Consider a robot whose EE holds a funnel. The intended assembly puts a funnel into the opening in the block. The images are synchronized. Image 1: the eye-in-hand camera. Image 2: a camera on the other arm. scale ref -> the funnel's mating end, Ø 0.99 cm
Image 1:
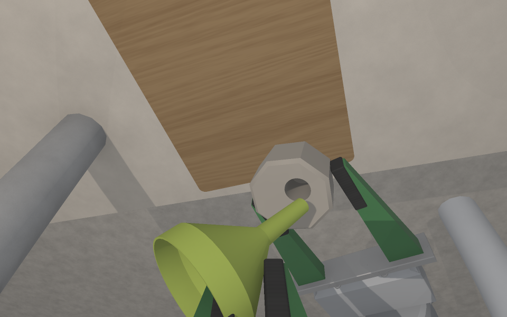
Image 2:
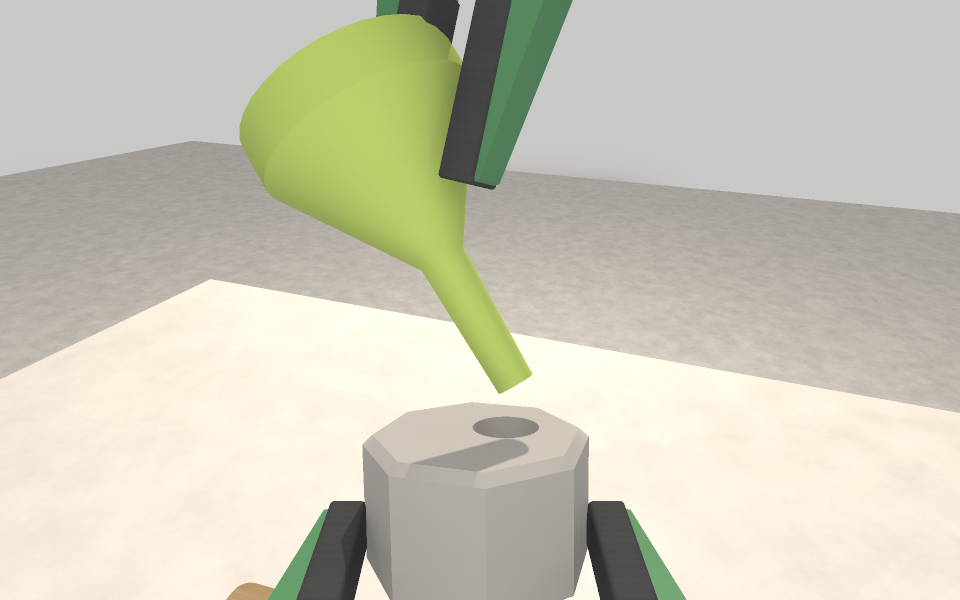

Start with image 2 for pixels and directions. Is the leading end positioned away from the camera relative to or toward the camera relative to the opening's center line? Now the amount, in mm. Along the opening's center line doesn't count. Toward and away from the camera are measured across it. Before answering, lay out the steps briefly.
Image 2: leading end at (515, 383), opening at (505, 426)
Image 1: leading end at (302, 205), opening at (297, 190)
Let g be the gap along the axis, d the offset away from image 2's camera, and s the offset to the right in image 2
s ≈ 2.1 mm
In image 2 it looks 8.4 mm out along the axis: 0.95 g + 0.32 d = 8.4
In image 1 it looks 6.7 mm out along the axis: 0.5 g - 0.69 d - 0.52 s = 6.7
Solving: g = 10.2 mm, d = -3.9 mm
So: toward, 3.9 mm
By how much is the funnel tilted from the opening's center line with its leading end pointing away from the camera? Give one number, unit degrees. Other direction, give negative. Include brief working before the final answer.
If it were straight, the funnel would be seen about 76° from end-on
It's seen about 86° from end-on
Its back end leans 86 - 76 = 10° away from the camera, so its leading end points toward the camera
So: -10
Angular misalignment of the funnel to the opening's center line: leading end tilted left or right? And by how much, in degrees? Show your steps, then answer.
Leading end at (515, 383)
50 mm back along its center line: (393, 174)
If it were straight, that would be at (513, 128)
The difference has a component of 124.7 px left
At about 4.99 px/mm, that's 124.7 / 4.99 = 25.0 mm
Its back end leans asin(25.0 / 50) = 30° that way, so its leading end points right
So: right, 30°
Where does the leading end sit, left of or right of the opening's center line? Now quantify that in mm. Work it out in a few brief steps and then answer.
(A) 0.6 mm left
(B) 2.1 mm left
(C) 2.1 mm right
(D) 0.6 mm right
Leading end at (515, 383), opening at (505, 426)
Gap along the axis ≈ 10.2 mm
Pushed straight in, it lands at (516, 433)
Its miss has a component of 10.3 px right
Scale that way ≈ 4.85 px/mm
Offset = 10.3 / 4.85 = 2.1 mm
So: C
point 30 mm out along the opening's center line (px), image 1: (289, 223)
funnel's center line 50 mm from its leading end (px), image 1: (226, 264)
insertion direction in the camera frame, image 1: [0.25, -0.40, 0.88]
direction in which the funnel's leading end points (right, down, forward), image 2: [0.50, 0.86, -0.08]
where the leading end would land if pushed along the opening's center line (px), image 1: (304, 194)
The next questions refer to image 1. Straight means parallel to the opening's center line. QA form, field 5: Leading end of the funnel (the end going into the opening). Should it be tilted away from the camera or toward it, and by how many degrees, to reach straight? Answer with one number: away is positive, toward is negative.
11°
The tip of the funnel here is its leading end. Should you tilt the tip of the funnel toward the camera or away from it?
away
